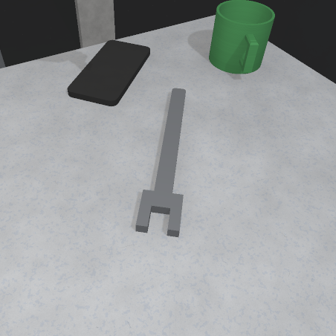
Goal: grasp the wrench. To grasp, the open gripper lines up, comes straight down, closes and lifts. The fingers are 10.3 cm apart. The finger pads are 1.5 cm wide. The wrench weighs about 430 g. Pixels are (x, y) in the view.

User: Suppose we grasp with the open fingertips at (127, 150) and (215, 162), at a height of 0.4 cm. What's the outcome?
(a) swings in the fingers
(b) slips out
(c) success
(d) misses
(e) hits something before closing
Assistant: c
